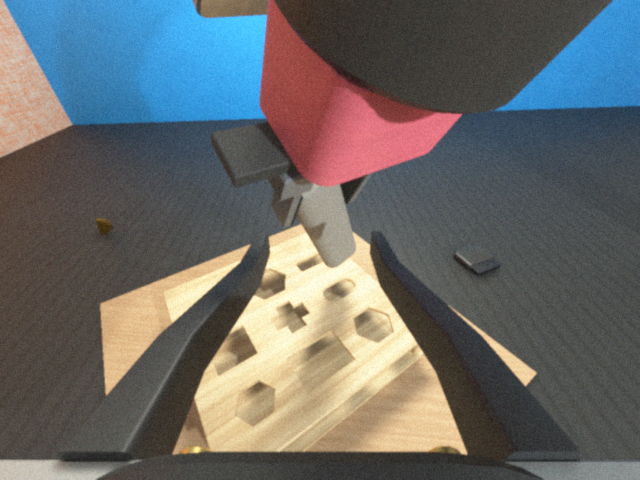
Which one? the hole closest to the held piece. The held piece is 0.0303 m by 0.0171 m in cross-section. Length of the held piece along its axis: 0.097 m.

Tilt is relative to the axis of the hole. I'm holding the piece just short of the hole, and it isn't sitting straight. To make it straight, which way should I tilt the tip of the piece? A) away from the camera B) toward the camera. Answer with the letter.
B

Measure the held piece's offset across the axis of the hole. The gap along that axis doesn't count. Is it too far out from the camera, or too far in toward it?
Too far out from the camera, 7.9 mm.

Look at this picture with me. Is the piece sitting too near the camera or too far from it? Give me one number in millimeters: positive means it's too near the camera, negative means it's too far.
-7.9 mm

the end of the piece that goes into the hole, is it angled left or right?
right
